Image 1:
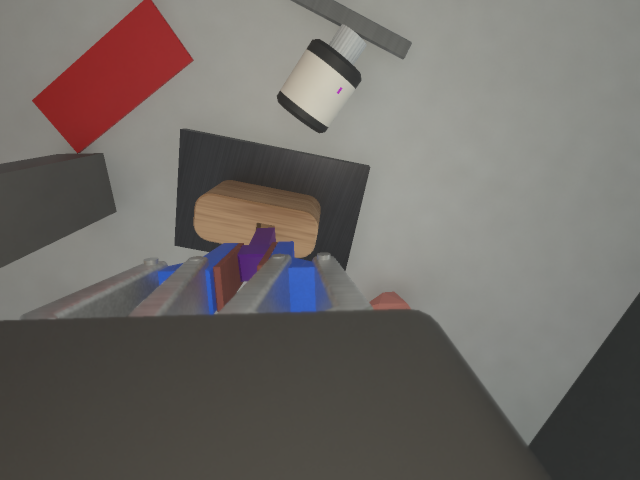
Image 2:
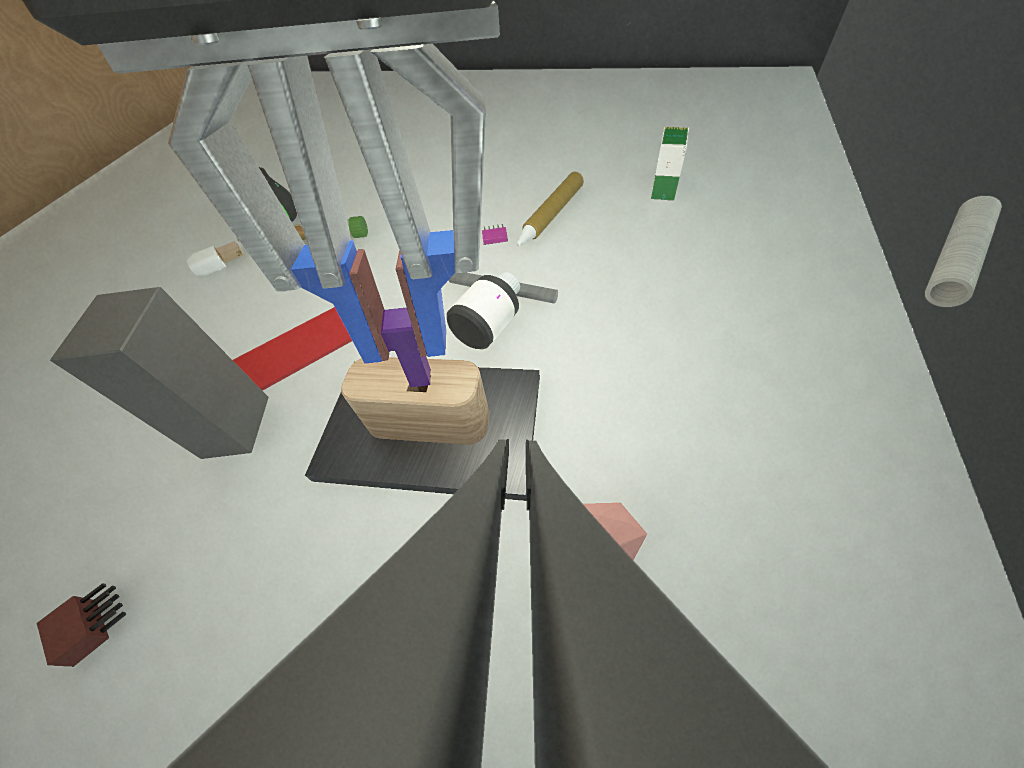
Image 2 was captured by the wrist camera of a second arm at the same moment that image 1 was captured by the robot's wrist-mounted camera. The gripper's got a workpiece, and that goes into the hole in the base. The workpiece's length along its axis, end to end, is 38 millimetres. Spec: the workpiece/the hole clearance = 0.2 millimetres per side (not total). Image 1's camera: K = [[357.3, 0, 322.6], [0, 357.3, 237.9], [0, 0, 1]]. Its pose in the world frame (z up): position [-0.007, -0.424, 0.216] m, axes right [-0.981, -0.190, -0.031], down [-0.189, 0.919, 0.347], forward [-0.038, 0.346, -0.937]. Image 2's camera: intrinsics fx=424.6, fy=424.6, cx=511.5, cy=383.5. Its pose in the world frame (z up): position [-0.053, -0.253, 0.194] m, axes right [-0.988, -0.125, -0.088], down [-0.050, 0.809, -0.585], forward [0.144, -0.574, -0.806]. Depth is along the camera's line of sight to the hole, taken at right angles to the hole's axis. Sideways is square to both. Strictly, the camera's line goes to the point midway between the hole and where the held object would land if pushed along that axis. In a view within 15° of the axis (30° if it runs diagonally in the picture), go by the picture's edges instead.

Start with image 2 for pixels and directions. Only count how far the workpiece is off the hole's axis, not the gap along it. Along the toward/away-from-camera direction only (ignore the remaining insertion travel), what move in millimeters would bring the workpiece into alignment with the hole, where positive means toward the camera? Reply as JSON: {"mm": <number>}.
{"mm": -1}
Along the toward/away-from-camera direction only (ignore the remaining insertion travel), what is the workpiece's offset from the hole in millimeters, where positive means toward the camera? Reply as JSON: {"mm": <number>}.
{"mm": 1}
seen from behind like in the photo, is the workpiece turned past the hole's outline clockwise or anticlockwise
anticlockwise
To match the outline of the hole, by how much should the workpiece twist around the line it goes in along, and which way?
Clockwise, 13°.
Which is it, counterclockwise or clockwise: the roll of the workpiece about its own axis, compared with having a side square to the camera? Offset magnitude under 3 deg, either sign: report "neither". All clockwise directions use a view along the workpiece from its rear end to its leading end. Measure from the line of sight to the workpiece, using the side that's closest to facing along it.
clockwise
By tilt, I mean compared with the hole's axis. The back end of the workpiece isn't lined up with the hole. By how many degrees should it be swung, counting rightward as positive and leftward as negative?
-2°
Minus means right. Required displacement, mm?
2 mm
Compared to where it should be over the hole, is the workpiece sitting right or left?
right
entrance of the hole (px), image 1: (264, 232)
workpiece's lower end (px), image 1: (266, 236)
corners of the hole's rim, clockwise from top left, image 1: (256, 222), (274, 226), (271, 242), (254, 239)
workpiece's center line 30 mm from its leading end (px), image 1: (256, 260)
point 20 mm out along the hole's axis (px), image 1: (256, 247)
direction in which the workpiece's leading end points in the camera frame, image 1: [-0.01, -0.36, 0.93]
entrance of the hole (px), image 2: (418, 383)
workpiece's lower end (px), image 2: (420, 378)
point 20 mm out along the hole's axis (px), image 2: (406, 354)
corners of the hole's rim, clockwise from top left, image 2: (411, 374), (430, 375), (426, 392), (406, 391)
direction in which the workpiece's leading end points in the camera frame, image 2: [0.05, 0.58, 0.81]
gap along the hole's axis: 4 mm
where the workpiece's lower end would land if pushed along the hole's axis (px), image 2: (423, 383)
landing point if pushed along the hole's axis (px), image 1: (268, 233)
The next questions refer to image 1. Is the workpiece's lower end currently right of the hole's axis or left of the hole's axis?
right
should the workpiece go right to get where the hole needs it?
no
